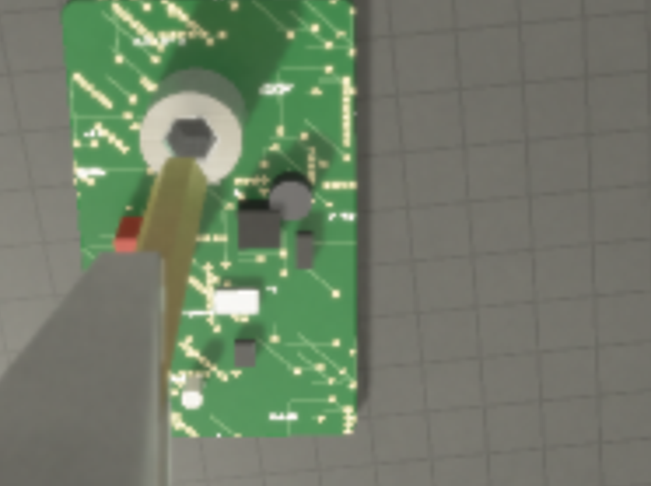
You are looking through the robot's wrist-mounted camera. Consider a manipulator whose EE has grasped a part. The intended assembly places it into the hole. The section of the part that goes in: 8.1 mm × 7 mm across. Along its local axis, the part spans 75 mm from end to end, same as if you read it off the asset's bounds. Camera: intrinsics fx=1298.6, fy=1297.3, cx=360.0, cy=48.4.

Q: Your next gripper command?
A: It's lined up and straight, so slide it straight in.
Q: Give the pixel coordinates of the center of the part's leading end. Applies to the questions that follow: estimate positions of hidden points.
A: [181, 177]
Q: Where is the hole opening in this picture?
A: [190, 140]
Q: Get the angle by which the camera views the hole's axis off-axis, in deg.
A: 25 degrees
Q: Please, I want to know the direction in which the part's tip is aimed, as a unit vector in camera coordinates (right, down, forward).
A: [-0.02, -0.35, 0.94]
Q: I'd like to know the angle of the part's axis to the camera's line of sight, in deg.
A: 27 degrees
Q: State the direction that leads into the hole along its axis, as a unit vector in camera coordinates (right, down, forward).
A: [-0.02, -0.35, 0.94]
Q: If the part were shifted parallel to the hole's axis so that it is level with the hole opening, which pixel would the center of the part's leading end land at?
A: [190, 140]
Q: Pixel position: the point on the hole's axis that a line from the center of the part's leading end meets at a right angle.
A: [181, 177]
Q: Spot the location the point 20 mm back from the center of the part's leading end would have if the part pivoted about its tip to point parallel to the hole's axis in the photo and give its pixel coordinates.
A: [166, 241]
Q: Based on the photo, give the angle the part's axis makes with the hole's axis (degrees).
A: 0 degrees
